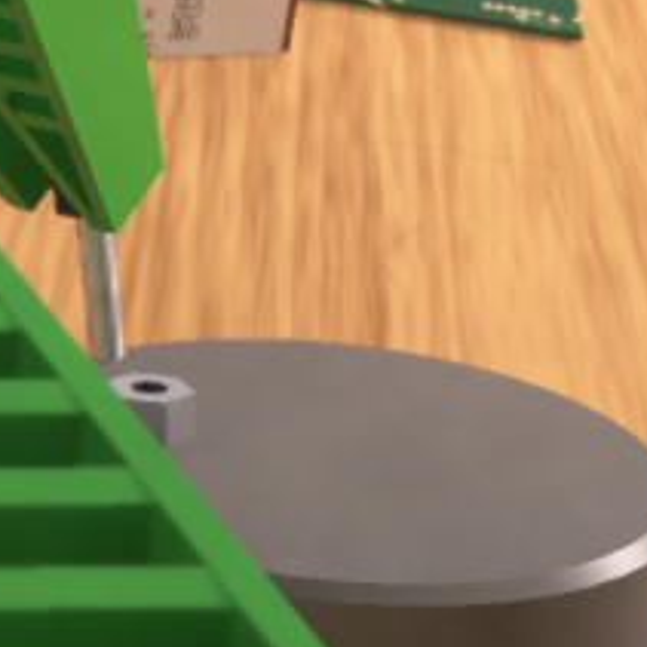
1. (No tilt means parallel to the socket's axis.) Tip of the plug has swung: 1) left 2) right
2
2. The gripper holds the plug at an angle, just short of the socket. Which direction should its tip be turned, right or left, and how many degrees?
Left, 6.0 degrees
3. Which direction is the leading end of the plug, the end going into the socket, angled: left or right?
right
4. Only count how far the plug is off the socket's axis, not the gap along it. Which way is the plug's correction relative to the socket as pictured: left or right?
Right
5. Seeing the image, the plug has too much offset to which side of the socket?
The left
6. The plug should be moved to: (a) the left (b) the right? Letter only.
b
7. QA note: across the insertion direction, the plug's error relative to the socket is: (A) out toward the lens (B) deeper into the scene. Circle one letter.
A
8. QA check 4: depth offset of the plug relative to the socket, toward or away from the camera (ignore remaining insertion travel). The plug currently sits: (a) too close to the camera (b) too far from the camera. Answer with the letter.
a
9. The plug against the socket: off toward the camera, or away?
toward the camera
